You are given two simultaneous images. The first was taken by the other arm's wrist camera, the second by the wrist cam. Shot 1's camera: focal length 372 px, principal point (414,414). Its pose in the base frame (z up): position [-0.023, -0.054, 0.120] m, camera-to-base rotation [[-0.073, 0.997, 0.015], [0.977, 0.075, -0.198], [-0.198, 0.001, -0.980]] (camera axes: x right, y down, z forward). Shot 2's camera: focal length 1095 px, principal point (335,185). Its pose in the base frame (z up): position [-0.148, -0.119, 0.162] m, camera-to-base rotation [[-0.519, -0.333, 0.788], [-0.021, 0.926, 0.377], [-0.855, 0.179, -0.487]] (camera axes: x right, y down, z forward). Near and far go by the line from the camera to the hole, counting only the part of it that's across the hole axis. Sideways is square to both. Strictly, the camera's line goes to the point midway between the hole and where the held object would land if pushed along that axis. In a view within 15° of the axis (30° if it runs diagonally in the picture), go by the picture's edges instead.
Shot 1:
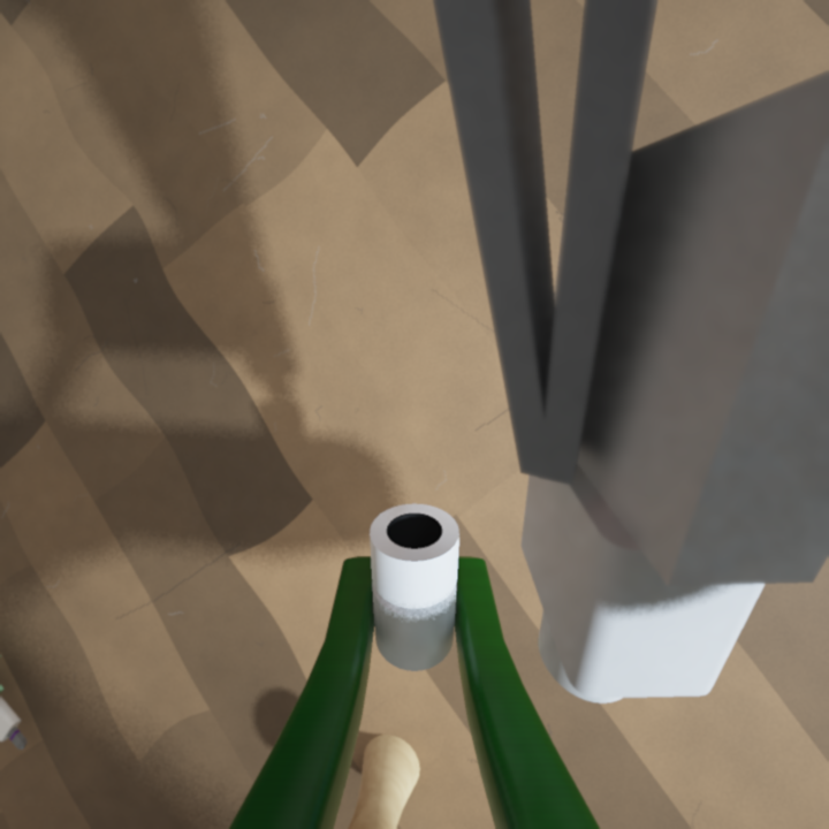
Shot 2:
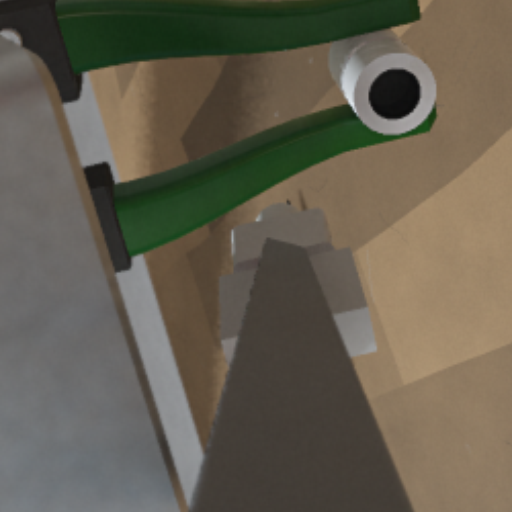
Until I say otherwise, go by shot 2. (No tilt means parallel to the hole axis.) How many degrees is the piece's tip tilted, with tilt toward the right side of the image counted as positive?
4°

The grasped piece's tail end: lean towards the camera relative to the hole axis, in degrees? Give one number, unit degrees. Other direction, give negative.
3

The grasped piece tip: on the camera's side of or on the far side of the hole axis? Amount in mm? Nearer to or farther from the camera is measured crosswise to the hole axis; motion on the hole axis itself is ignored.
9.3 mm to the far side

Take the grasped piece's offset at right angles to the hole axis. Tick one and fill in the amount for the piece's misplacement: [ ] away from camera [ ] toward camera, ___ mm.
Away from camera, 9.3 mm

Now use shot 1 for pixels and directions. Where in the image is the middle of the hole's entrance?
(414,529)

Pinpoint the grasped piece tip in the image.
(583,656)

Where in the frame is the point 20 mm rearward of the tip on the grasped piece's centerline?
(626,484)

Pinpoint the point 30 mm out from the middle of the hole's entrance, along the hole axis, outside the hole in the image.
(414,341)

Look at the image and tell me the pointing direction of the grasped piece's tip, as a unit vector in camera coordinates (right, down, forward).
[0.03, 0.91, 0.42]

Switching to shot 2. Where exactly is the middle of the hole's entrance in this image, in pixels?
(395,94)

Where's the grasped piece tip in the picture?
(280,225)

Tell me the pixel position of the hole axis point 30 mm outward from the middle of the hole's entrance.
(445,157)

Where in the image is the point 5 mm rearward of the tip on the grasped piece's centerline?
(282,237)

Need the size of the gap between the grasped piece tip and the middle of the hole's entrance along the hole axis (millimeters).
3.8

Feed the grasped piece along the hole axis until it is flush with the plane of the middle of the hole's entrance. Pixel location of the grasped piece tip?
(277,216)

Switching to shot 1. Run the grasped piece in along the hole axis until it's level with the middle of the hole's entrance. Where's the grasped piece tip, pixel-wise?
(577,682)

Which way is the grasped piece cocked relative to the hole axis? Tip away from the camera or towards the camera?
Away
